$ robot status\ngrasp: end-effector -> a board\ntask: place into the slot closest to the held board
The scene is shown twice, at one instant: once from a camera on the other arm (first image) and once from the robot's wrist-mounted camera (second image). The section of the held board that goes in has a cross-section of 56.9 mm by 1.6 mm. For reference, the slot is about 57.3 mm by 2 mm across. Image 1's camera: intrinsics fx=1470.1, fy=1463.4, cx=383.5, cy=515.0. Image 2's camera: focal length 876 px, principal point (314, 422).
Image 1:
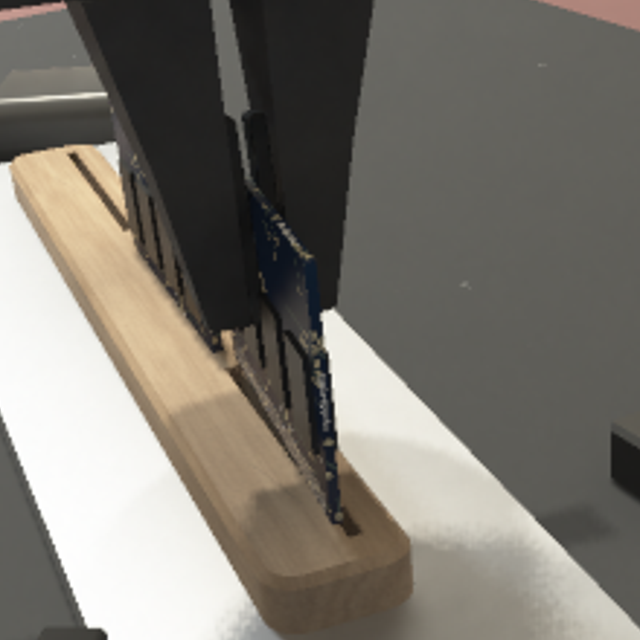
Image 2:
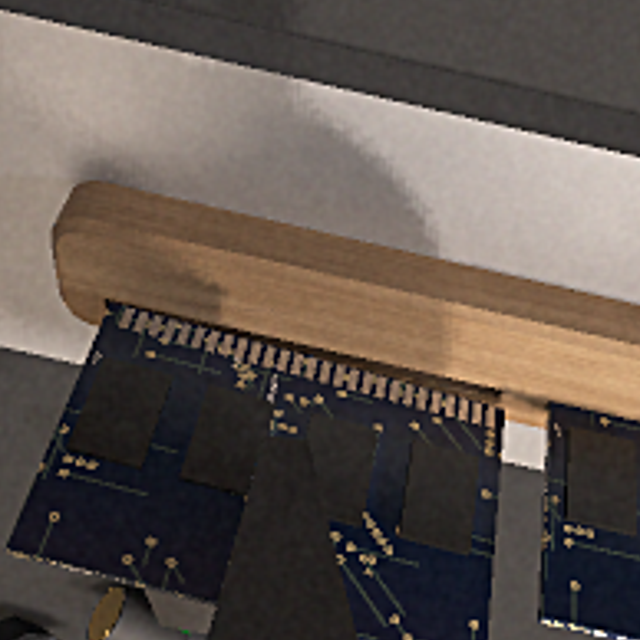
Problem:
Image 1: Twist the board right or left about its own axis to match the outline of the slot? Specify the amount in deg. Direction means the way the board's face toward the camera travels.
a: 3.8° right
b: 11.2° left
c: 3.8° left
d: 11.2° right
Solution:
a
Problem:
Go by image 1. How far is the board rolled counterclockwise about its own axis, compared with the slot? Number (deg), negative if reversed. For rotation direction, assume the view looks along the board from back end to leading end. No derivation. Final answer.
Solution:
-3.8
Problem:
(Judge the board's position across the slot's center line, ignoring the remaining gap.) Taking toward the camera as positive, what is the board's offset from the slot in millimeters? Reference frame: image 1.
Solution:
-1 mm
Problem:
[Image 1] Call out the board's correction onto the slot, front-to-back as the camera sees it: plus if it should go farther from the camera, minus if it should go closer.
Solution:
-1 mm
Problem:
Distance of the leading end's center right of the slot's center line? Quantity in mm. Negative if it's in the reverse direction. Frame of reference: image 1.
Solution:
0
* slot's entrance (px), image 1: (287, 442)
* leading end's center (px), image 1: (283, 430)
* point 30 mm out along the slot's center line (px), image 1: (264, 256)
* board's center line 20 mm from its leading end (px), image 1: (267, 309)
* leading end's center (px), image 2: (309, 358)
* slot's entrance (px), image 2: (302, 349)
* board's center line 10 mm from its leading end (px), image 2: (296, 415)
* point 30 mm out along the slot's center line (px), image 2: (255, 537)
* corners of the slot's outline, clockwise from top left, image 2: (106, 300), (499, 390), (495, 398), (107, 309)
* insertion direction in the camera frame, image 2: [0.18, -0.81, 0.56]
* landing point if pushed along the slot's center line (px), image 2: (311, 351)
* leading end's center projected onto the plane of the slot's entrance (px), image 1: (283, 438)
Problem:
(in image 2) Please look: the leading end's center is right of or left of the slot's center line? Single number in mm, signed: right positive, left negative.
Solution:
1
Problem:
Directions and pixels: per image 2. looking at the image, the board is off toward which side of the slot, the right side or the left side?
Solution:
the right side
